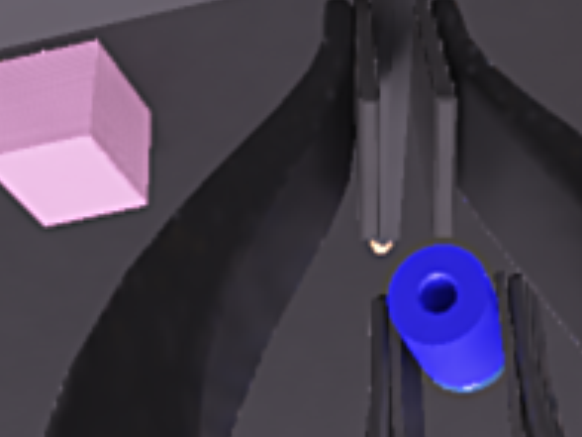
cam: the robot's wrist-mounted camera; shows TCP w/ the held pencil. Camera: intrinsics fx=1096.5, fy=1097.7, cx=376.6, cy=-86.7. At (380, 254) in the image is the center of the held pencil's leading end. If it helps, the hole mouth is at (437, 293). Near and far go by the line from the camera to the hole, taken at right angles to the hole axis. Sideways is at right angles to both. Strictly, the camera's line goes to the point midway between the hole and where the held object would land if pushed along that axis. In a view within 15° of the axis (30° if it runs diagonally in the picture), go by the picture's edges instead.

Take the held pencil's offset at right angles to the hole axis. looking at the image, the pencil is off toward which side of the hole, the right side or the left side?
the left side

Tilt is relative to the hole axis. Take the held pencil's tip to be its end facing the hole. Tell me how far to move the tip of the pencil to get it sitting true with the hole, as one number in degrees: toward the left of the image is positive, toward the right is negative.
-16°

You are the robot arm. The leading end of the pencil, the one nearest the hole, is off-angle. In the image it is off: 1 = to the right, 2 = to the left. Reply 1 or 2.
2

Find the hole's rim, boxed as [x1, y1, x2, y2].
[419, 275, 456, 312]

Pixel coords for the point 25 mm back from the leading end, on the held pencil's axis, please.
(384, 186)

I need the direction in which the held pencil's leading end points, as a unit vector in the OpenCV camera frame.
[-0.02, 0.70, 0.71]

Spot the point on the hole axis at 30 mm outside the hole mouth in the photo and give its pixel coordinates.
(397, 223)

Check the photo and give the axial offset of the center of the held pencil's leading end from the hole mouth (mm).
20

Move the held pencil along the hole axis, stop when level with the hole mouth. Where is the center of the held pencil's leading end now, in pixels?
(408, 298)
